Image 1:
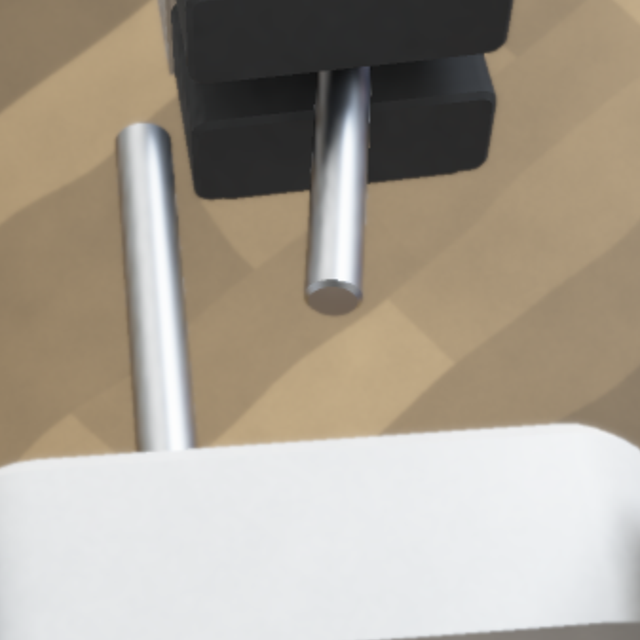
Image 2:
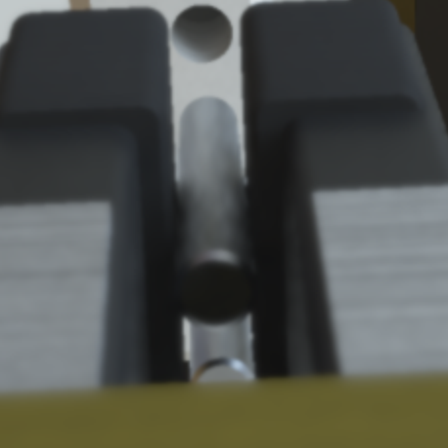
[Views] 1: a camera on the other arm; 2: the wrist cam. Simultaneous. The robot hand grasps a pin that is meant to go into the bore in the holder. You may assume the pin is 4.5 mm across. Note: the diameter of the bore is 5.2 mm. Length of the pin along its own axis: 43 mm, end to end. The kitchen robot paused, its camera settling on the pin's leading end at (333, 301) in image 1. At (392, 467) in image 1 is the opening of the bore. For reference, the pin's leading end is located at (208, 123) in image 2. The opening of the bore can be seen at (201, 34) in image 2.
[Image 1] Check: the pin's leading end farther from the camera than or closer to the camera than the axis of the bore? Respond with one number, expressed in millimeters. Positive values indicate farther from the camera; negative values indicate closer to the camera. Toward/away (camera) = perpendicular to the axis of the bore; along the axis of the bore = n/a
-1

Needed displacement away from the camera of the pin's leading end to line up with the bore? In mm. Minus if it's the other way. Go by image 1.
1

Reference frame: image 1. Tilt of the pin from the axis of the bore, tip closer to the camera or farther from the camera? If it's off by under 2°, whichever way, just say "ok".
ok

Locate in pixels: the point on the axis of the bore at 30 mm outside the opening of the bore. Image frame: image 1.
(341, 143)

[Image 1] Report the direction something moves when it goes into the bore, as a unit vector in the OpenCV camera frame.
[0.10, 0.84, -0.54]

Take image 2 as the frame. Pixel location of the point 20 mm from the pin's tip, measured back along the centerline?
(211, 187)

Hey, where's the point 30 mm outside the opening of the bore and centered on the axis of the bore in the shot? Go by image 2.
(207, 172)

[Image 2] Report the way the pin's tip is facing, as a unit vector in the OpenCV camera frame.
[-0.02, -0.12, 0.99]

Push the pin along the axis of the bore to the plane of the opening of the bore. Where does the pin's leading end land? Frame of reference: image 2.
(205, 61)

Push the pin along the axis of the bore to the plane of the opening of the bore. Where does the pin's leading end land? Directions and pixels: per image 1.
(357, 468)
